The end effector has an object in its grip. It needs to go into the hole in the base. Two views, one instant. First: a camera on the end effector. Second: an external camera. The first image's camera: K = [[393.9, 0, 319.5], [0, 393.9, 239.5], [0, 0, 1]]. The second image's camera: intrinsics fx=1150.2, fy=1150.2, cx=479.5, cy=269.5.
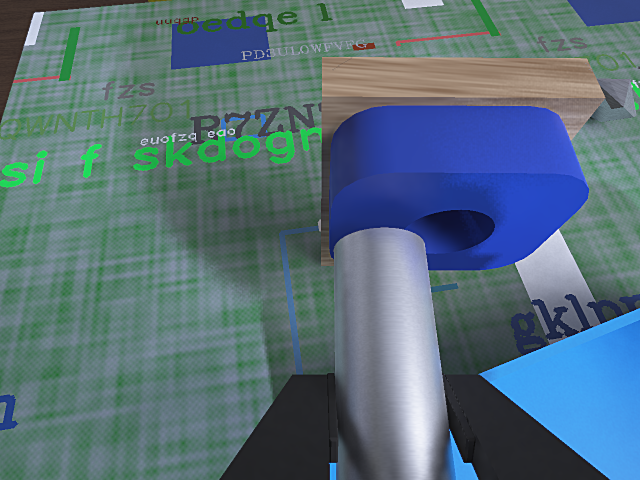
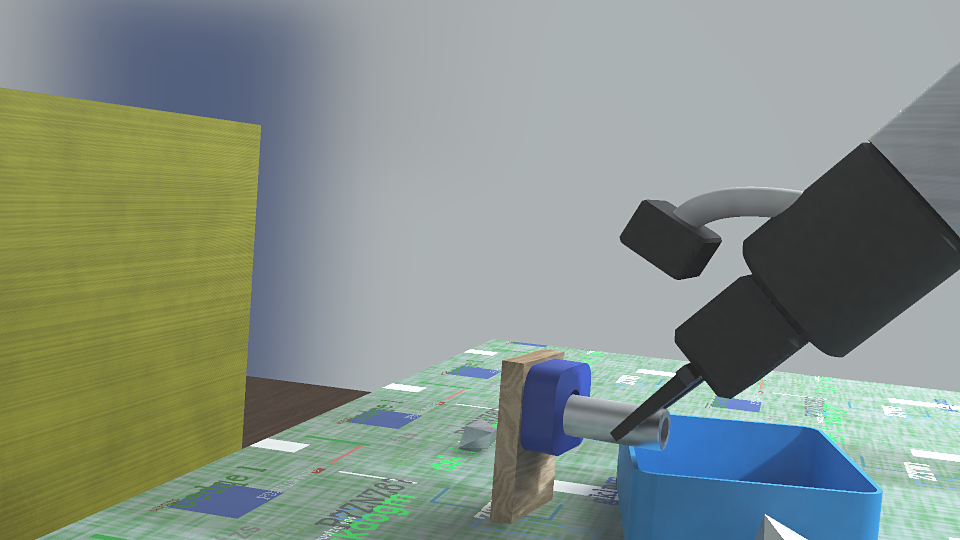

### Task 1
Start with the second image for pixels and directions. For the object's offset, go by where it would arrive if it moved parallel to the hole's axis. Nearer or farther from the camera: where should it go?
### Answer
farther
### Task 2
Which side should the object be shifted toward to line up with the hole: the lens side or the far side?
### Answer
the far side
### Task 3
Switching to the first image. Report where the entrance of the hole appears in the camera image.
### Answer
[446, 233]
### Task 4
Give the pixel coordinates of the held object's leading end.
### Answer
[378, 250]
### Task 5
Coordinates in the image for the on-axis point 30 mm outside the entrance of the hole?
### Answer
[468, 362]
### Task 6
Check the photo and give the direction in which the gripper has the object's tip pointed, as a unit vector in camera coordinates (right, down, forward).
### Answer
[0.01, -0.88, 0.47]
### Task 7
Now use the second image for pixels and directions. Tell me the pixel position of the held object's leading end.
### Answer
[570, 414]
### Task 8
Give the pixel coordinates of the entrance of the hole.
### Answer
[573, 409]
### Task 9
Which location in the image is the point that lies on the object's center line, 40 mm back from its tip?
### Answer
[645, 427]
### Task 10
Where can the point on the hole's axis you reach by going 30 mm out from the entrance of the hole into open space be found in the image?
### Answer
[627, 418]
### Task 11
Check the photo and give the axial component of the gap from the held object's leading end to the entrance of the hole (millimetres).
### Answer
4.8 mm
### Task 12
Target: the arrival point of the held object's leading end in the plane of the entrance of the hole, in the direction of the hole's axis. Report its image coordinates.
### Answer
[561, 413]
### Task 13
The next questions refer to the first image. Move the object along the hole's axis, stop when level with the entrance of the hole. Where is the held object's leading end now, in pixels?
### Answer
[377, 232]
